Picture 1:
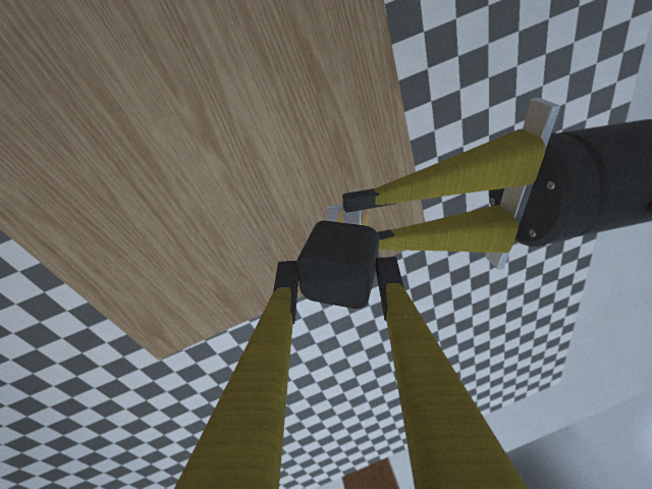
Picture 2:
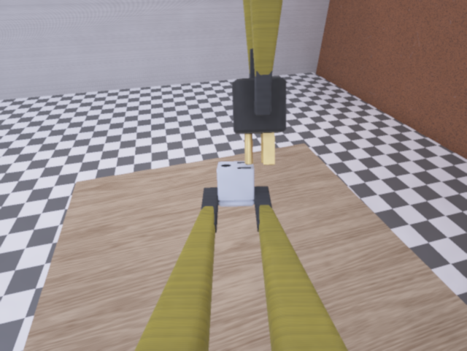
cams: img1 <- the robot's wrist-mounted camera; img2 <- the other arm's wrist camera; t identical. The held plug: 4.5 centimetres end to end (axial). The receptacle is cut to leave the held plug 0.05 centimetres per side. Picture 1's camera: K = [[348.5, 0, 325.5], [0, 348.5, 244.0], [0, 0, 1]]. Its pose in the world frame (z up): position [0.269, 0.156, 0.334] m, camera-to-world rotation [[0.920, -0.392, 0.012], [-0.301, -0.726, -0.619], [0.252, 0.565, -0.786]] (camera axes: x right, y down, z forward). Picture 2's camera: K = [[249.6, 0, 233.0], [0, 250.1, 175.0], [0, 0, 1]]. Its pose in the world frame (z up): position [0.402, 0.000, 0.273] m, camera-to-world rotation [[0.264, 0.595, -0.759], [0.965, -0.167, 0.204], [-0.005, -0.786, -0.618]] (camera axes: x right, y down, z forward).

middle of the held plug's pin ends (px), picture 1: (354, 225)
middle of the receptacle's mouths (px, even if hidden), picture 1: (342, 243)
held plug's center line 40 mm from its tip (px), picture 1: (335, 275)
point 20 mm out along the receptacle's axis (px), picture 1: (339, 266)
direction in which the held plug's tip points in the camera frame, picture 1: [0.27, -0.60, 0.75]
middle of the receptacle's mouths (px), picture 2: (235, 165)
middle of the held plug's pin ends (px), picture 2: (259, 164)
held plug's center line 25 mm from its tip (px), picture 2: (258, 120)
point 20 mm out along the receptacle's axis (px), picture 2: (234, 132)
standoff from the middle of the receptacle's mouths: 2.2 mm
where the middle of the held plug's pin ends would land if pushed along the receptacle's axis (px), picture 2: (259, 167)
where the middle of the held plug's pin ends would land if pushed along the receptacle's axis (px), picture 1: (354, 222)
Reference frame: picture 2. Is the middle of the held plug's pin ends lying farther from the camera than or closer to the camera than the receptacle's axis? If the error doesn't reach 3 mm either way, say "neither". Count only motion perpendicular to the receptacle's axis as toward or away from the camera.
closer
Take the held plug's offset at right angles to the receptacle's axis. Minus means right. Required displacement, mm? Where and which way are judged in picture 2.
14.2 mm
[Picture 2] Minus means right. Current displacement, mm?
-14.2 mm
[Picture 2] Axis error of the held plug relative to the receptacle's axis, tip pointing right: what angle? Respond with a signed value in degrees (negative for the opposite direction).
1
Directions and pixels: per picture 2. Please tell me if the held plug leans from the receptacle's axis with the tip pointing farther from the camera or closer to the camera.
closer
